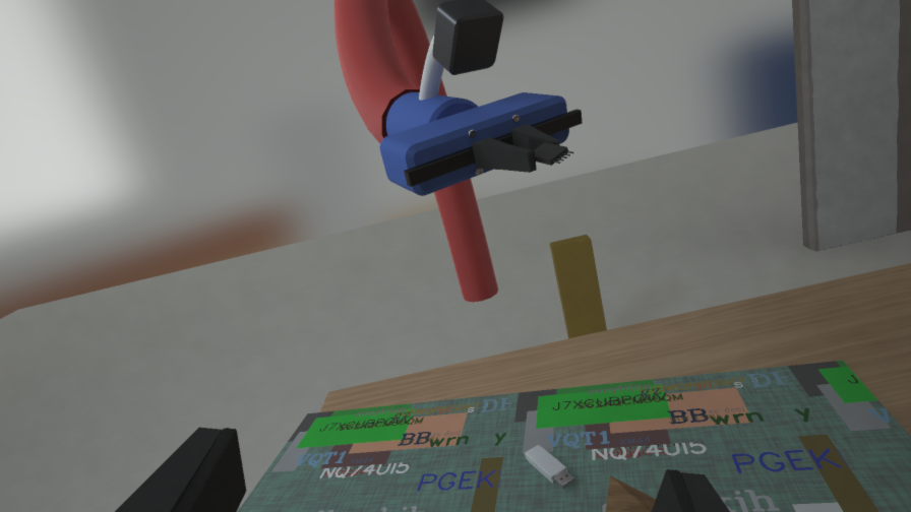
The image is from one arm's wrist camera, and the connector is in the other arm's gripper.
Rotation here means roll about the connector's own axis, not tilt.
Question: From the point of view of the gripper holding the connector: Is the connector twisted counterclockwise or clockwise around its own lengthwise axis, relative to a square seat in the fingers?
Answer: Clockwise

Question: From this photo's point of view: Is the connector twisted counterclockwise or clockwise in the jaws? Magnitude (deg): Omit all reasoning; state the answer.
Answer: Counterclockwise, 14°
